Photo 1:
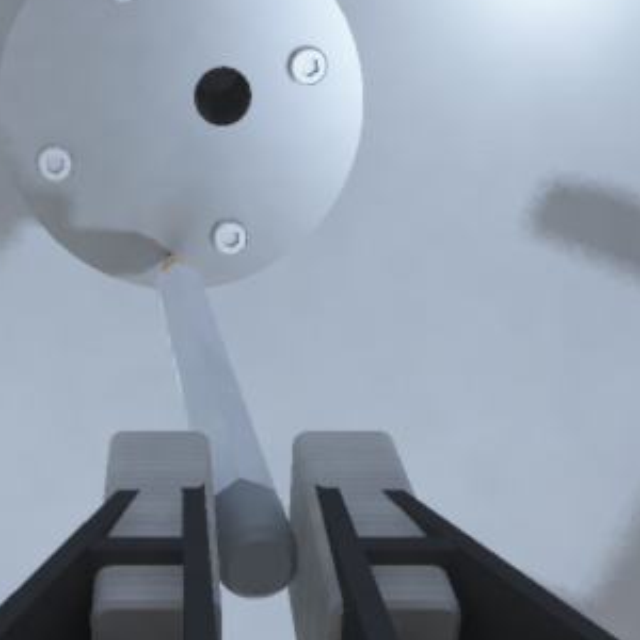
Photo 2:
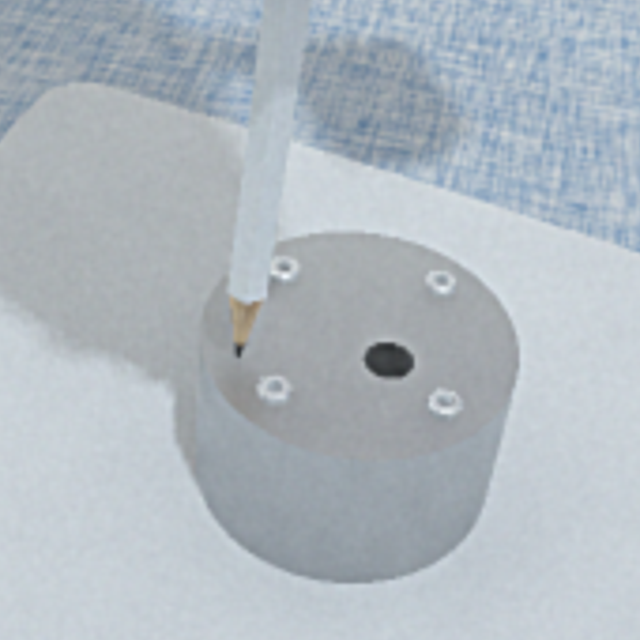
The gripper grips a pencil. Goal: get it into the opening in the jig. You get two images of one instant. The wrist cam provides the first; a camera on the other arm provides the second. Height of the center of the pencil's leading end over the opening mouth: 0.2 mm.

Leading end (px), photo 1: (169, 254)
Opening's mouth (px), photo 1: (222, 96)
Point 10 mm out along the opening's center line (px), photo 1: (225, 107)
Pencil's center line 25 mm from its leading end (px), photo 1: (182, 298)
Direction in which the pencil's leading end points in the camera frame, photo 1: [-0.08, -0.43, 0.90]
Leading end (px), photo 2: (238, 356)
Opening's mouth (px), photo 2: (389, 360)
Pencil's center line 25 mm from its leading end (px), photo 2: (251, 258)
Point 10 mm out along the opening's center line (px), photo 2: (395, 320)
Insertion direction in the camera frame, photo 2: [-0.04, 0.69, 0.72]
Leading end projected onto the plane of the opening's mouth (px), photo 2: (238, 356)
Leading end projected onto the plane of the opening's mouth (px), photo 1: (169, 254)
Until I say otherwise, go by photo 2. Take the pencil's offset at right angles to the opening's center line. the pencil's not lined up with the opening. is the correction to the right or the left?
to the right
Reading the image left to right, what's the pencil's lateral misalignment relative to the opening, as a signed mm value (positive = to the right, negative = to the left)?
-27 mm
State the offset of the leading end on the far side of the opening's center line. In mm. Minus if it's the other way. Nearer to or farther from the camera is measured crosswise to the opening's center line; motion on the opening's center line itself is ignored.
-3
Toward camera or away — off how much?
3 mm toward the camera.
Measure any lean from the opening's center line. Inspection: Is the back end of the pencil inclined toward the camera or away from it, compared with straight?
The back end is inclined 3.3° toward the camera.
